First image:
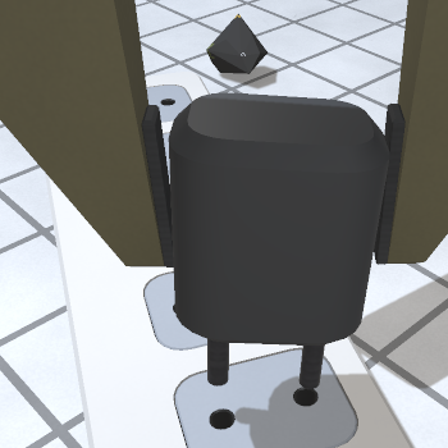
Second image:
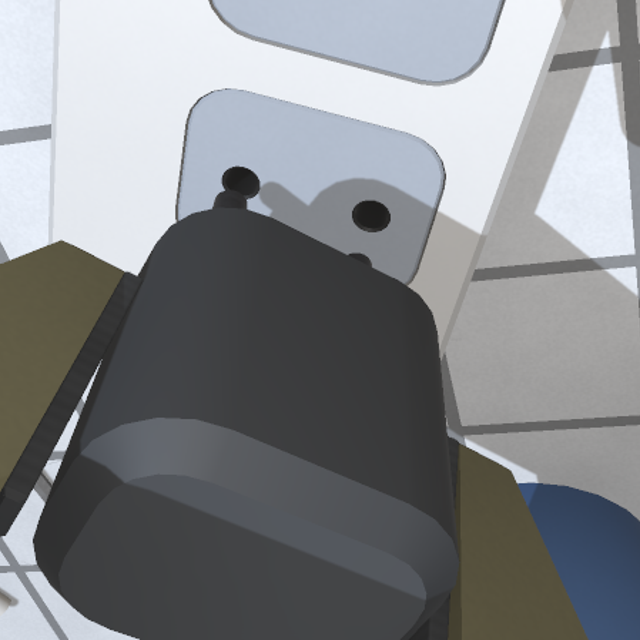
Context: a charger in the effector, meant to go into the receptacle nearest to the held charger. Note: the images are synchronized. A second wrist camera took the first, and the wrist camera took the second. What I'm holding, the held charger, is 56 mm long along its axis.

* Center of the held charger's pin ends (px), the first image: (263, 382)
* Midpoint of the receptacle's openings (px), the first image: (264, 407)
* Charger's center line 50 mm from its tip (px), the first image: (278, 155)
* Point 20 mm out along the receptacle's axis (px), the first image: (262, 343)
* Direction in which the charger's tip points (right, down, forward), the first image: [-0.08, 0.79, 0.60]
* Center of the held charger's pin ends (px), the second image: (295, 234)
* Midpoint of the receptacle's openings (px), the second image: (306, 199)
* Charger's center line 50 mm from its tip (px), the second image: (253, 530)
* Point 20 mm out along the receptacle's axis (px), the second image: (277, 287)
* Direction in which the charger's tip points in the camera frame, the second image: [-0.02, -0.50, 0.86]
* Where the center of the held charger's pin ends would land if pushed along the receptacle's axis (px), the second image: (306, 199)
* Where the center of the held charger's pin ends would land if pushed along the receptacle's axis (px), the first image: (264, 407)
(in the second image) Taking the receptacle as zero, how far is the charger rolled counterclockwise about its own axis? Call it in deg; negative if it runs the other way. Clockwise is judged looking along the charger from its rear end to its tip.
-18
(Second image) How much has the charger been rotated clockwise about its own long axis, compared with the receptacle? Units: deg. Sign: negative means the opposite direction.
18
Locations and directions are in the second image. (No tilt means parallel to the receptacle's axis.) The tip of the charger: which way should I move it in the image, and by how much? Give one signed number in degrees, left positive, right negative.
-5°
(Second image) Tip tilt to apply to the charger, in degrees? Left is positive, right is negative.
-5°
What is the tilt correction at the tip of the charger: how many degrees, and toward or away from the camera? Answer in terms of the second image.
6° toward the camera
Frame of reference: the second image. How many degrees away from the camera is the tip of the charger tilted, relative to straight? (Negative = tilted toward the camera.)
6°
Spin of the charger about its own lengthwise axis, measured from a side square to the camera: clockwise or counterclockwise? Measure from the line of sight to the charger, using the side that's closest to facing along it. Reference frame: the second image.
Clockwise
